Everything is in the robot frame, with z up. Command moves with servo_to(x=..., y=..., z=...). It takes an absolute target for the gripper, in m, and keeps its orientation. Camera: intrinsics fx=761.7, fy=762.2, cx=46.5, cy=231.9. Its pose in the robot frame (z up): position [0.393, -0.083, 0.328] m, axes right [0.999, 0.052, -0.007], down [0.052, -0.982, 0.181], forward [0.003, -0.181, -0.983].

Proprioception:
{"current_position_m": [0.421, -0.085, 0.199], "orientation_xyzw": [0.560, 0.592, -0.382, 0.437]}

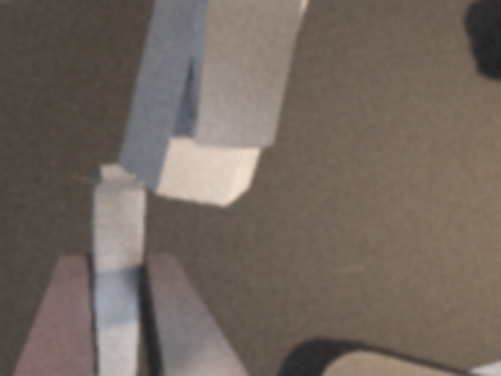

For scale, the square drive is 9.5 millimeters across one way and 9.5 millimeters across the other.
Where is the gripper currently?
[0.421, -0.085, 0.199]

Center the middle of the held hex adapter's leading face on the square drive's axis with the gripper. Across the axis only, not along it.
servo_to(x=0.410, y=-0.083, z=0.190)
